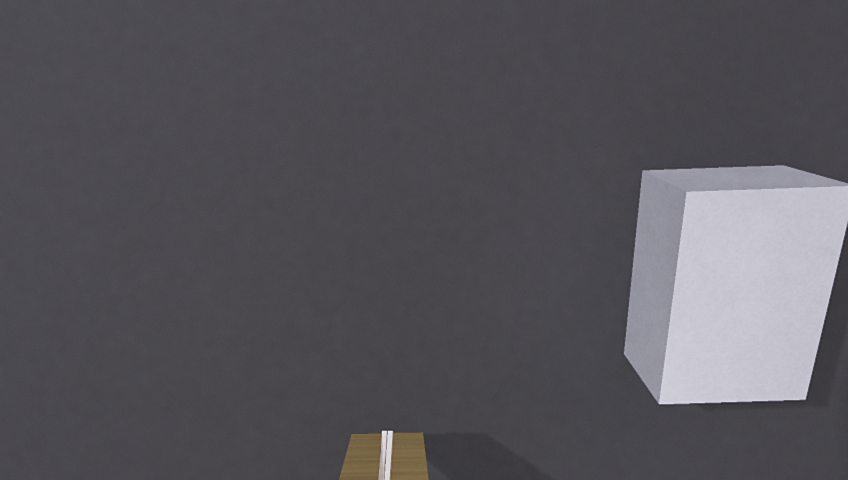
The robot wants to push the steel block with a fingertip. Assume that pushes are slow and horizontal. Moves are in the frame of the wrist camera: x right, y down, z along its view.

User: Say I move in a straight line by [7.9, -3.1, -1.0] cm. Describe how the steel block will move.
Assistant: It slides, and turns counterclockwise by about 45° (seen from above).

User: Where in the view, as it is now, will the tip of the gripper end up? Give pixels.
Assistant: [751, 315]
